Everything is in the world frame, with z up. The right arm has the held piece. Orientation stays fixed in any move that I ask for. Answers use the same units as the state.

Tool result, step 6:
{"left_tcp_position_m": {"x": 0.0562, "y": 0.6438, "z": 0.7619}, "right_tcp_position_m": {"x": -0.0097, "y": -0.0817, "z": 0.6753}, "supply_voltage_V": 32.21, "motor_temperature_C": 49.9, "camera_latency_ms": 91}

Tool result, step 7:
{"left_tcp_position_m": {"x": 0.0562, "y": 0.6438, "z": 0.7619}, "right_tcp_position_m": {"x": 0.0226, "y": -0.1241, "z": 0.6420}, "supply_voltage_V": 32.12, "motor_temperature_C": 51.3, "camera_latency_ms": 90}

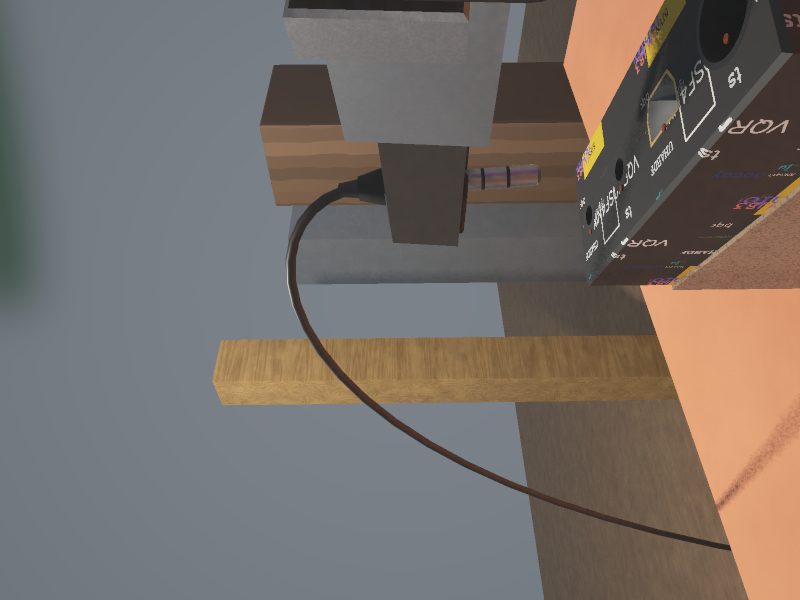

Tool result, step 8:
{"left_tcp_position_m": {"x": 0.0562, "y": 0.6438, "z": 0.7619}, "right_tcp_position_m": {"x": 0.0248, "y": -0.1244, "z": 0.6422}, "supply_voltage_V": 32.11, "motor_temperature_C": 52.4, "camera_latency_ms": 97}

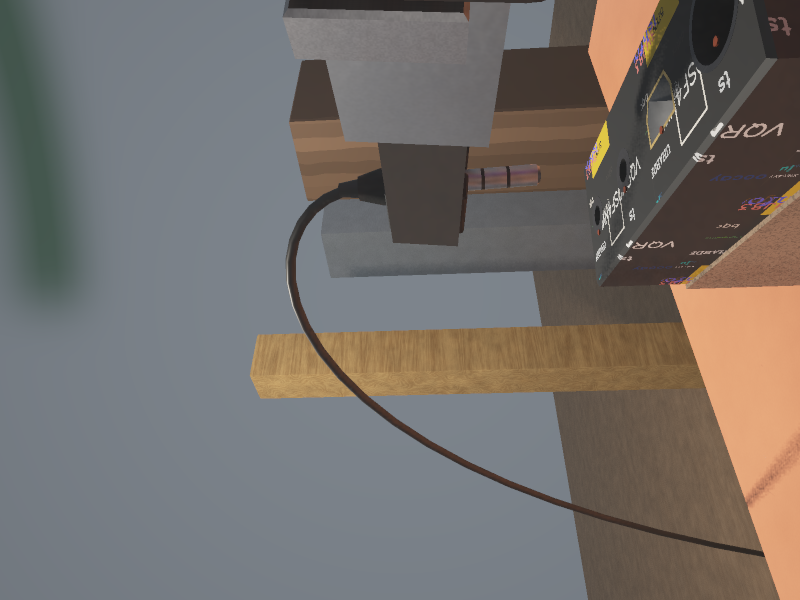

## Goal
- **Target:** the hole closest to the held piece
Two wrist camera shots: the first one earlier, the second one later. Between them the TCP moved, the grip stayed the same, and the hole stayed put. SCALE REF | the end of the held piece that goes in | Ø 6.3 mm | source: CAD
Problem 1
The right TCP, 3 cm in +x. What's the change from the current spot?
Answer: {"x": 0.0300, "y": 0.0000, "z": 0.0000}
